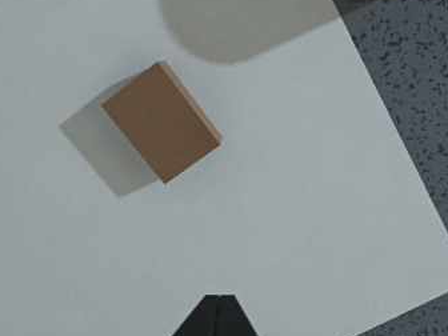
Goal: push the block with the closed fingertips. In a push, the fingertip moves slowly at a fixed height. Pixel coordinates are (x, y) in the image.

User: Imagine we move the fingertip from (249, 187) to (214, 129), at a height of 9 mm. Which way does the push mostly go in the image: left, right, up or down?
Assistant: up

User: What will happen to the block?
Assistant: It slides, and turns counterclockwise by about 15° (seen from above).
